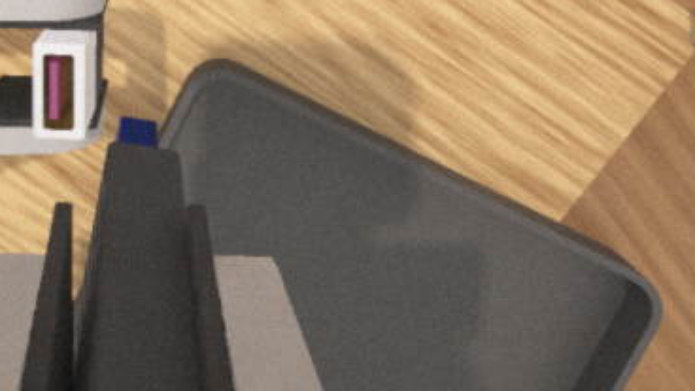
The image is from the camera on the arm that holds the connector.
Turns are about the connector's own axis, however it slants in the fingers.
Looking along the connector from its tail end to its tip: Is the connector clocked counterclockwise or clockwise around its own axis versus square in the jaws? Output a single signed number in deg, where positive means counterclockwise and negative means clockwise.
-9.0
